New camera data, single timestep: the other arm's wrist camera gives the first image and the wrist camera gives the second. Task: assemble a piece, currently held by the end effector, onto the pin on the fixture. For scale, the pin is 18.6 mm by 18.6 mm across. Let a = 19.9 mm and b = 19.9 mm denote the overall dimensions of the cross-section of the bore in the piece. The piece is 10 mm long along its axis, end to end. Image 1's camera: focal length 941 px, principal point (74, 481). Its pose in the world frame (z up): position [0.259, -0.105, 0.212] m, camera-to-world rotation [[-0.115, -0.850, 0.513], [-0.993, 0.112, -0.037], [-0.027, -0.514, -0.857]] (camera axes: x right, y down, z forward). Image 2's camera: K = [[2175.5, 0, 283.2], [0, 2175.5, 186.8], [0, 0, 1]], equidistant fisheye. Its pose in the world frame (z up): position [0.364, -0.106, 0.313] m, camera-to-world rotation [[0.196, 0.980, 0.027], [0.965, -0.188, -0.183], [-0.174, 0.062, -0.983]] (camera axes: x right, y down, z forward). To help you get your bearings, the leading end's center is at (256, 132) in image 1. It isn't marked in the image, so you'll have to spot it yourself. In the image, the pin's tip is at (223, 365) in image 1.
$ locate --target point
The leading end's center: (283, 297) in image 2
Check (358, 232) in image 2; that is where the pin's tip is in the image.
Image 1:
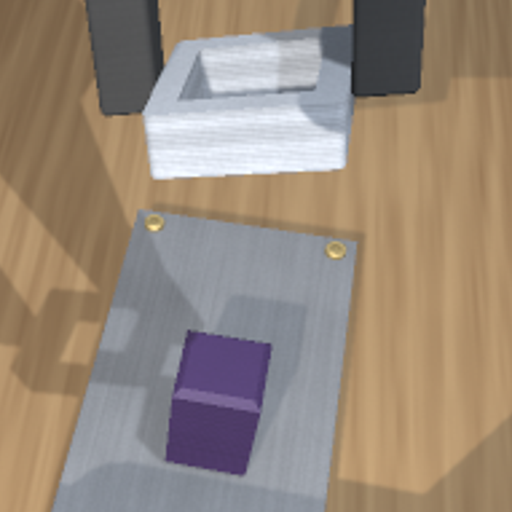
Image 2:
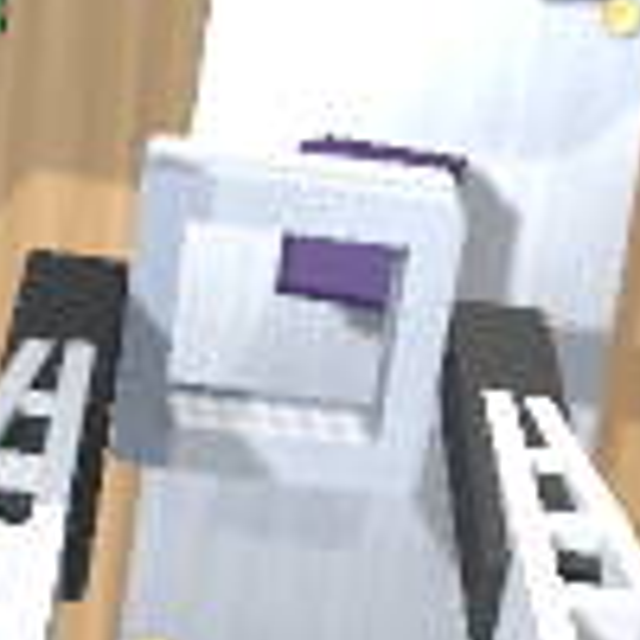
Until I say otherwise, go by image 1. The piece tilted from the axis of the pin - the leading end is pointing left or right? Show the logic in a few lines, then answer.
Leading end at (256, 132)
10 mm back along its center line: (253, 68)
If it were straight, that would be at (266, 76)
The difference has a component of 14.1 px left
At about 6.68 px/mm, that's 14.1 / 6.68 = 2.1 mm
Its rear end leans asin(2.1 / 10) = 12° that way, so its leading end points right
Answer: Right
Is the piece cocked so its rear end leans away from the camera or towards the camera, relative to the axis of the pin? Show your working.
If it were straight, the piece would be seen about 52° from end-on
It's seen about 66° from end-on
Its rear end leans 66 - 52 = 14° away from the camera, so its leading end points towards the camera
Answer: Away
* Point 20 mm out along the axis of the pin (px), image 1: (235, 301)
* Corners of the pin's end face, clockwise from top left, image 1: (194, 331), (264, 343), (254, 400), (181, 387)
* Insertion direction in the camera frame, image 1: [0.03, 0.51, 0.86]
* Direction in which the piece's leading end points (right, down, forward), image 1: [0.18, 0.72, 0.67]
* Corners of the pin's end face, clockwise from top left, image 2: (305, 159), (430, 180), (410, 305), (287, 283)
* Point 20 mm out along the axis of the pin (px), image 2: (333, 247)
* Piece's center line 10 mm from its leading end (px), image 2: (284, 337)
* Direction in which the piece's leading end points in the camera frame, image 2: [-0.01, -0.32, 0.95]
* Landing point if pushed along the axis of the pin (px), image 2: (367, 243)
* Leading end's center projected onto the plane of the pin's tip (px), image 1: (218, 360)
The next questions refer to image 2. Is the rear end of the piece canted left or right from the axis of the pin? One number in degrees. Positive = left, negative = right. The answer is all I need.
-10
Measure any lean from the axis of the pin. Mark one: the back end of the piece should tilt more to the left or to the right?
left
